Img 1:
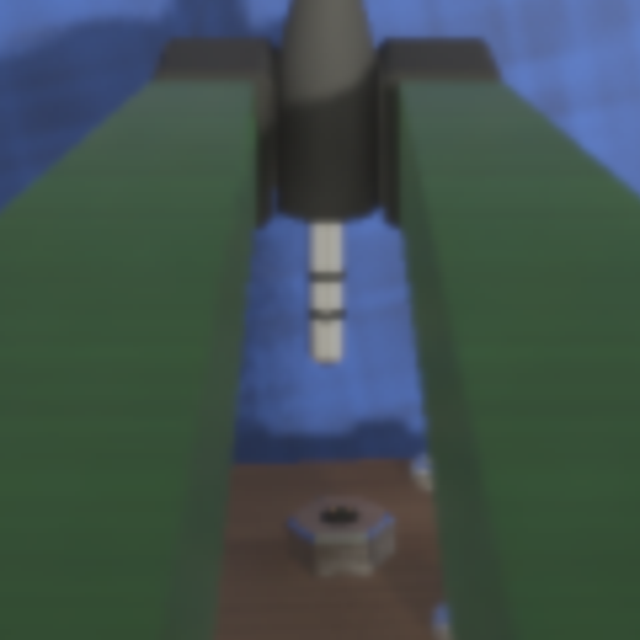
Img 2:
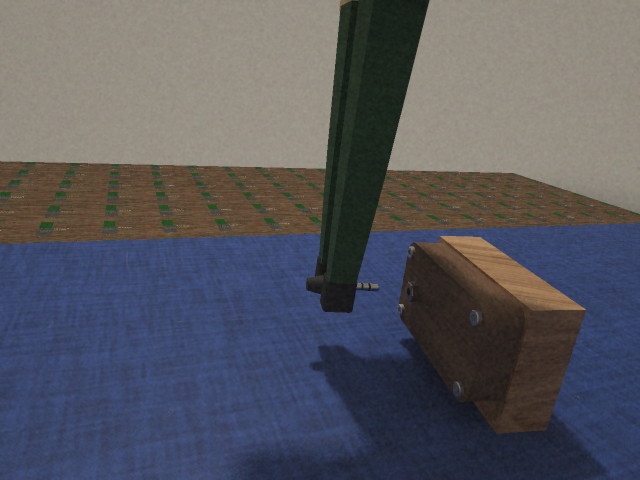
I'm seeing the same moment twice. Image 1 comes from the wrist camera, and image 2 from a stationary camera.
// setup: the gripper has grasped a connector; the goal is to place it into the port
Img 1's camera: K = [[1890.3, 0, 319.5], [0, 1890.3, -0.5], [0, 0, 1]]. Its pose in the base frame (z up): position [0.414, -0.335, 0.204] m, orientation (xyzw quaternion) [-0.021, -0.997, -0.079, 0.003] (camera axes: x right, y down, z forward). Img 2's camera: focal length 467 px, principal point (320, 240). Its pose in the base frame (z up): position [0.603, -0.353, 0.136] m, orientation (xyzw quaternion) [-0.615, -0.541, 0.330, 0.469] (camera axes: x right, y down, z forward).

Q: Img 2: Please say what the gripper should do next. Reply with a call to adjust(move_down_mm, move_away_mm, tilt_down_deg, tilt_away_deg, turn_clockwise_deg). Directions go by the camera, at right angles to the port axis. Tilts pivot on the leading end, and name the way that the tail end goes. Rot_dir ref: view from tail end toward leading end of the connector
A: adjust(1.7, 1.5, 3, -1, 0)
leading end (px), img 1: (326, 359)
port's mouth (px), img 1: (339, 516)
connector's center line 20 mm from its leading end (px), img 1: (327, 142)
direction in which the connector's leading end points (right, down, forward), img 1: [0.00, 0.98, 0.19]
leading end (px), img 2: (378, 287)
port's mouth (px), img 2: (408, 291)
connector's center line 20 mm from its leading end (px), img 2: (337, 285)
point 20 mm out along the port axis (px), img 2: (369, 291)
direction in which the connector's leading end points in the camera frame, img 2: [0.98, 0.07, 0.19]
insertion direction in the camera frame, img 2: [0.98, 0.02, 0.22]
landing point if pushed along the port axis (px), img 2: (409, 287)
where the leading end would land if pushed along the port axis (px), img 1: (334, 527)
